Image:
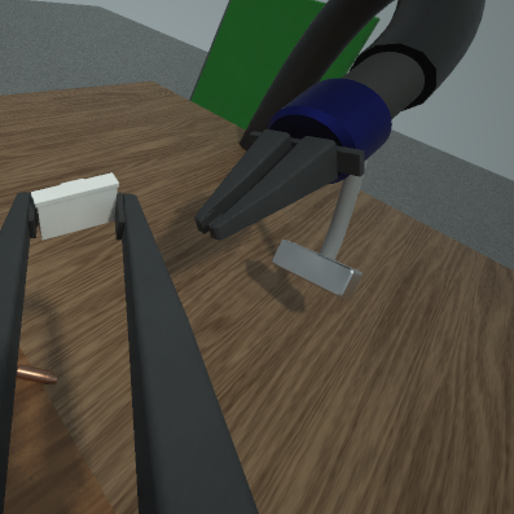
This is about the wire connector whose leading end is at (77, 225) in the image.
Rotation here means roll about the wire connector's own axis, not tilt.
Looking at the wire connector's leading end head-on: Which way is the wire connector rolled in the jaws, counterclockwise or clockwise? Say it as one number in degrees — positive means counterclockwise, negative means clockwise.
-19
